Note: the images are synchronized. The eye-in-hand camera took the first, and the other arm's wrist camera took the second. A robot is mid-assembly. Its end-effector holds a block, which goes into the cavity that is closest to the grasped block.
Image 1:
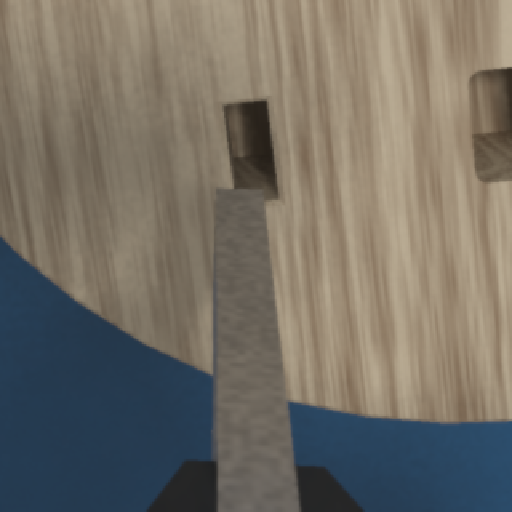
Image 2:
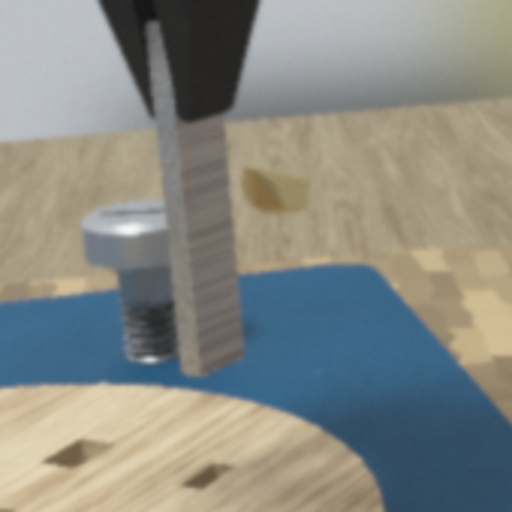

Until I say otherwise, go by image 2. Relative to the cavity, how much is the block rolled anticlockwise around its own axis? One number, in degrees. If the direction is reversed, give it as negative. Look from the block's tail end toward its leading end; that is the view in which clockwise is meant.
-8.9
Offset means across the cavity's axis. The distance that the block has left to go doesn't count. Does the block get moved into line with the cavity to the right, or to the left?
left
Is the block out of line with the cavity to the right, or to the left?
right
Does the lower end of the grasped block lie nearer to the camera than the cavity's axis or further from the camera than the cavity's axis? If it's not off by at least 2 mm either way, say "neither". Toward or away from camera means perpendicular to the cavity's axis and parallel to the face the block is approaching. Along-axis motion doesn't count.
neither
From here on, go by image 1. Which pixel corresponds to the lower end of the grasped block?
x=237, y=243
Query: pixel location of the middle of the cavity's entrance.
x=251, y=154
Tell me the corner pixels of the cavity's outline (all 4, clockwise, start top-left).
x=222, y=106, x=267, y=101, x=279, y=201, x=235, y=206
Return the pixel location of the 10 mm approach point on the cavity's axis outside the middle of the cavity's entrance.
x=253, y=179
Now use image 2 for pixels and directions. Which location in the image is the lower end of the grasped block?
x=213, y=366
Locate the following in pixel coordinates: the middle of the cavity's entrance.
x=207, y=473
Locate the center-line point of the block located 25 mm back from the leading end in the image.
x=202, y=253
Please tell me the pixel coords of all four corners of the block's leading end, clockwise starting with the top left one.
x=181, y=374, x=225, y=354, x=244, y=358, x=201, y=377
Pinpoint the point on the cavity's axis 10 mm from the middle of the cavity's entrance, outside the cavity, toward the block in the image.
x=203, y=432
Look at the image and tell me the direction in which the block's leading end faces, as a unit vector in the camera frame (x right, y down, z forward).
[0.09, 0.90, 0.42]
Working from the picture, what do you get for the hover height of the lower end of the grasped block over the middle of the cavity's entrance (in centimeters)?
2.50 cm
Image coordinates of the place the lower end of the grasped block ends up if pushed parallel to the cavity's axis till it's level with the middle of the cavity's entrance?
x=223, y=471
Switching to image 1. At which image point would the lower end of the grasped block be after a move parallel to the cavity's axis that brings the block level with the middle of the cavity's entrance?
x=233, y=171
